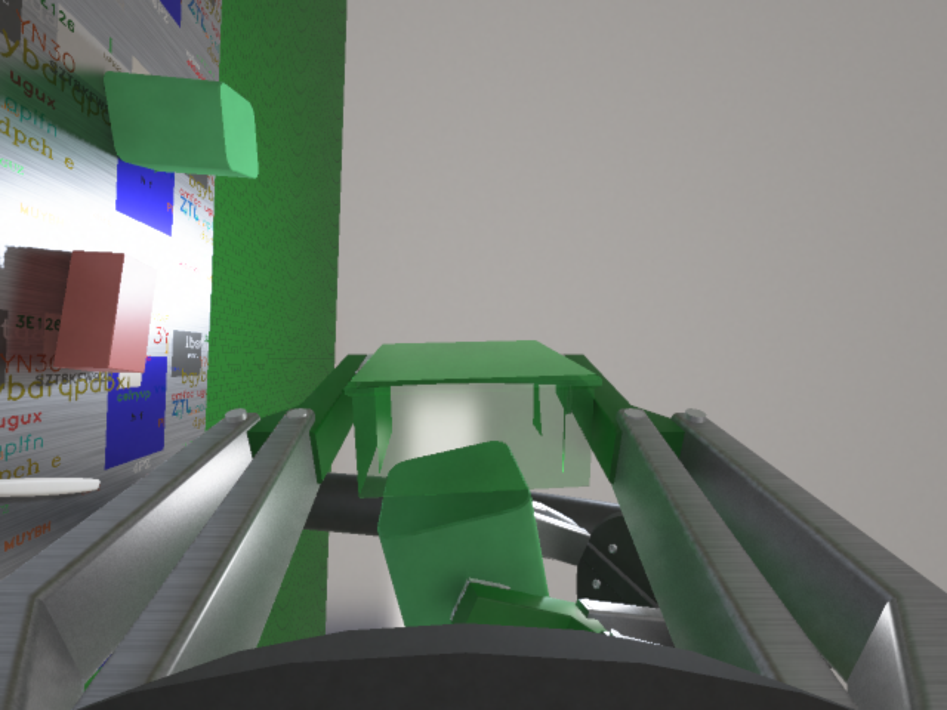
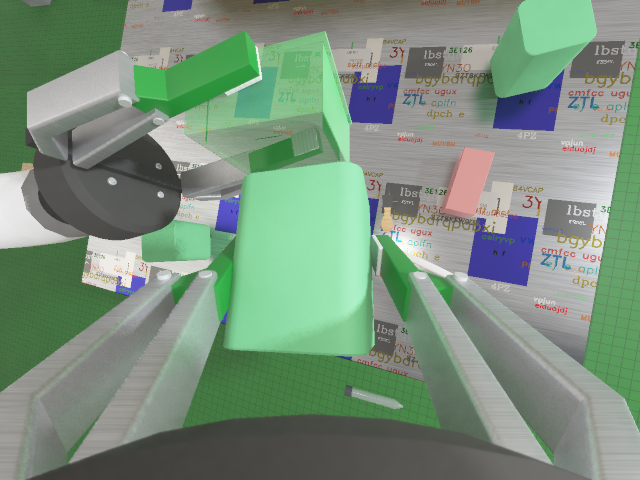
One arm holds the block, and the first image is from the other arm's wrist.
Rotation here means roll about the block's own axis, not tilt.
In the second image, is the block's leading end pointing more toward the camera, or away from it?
away
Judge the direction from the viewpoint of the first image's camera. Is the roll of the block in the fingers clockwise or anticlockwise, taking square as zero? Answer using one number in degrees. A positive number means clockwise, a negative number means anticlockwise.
+15.7
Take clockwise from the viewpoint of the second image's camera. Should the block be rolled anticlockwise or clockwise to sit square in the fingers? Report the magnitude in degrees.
clockwise, 15.7°
